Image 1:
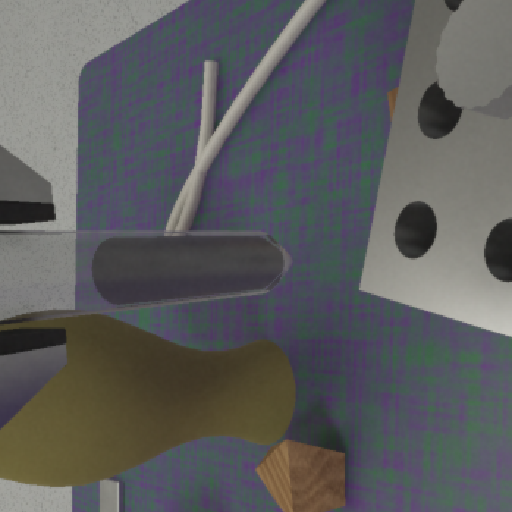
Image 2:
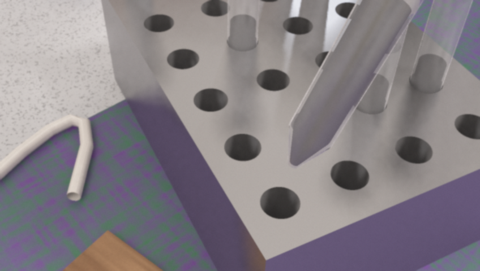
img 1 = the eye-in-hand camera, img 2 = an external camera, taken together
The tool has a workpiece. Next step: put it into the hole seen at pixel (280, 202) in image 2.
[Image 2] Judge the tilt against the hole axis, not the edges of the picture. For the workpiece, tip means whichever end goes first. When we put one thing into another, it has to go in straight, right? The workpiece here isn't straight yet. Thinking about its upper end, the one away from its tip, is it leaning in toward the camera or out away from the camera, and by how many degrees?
Out away from the camera, 11 degrees.
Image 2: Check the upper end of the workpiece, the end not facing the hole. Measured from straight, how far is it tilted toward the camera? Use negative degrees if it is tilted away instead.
-11°
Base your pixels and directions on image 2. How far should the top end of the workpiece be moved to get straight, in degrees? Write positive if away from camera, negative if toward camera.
-11°
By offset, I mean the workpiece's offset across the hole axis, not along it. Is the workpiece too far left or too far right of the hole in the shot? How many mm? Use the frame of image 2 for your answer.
Right, 2.6 mm
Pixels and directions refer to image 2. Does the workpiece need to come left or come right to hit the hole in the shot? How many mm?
Left, 2.6 mm
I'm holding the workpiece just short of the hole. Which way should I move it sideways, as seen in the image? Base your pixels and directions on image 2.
Left.
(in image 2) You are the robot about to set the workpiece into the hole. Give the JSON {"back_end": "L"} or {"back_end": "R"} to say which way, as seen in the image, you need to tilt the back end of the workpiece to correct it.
{"back_end": "L"}
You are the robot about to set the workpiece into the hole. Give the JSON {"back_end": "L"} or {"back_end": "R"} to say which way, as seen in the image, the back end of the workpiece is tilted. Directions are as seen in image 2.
{"back_end": "R"}
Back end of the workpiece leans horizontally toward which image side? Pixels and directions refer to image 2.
Right
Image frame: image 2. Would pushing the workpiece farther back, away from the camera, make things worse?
No
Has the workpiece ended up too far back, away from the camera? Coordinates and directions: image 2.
No
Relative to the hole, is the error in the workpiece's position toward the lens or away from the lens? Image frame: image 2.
Toward the lens
